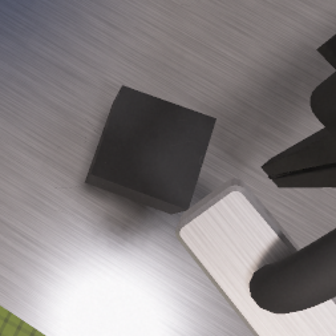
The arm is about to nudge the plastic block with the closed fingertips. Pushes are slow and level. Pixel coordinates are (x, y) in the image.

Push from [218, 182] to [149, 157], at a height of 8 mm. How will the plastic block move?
It slides along with almost no turn.
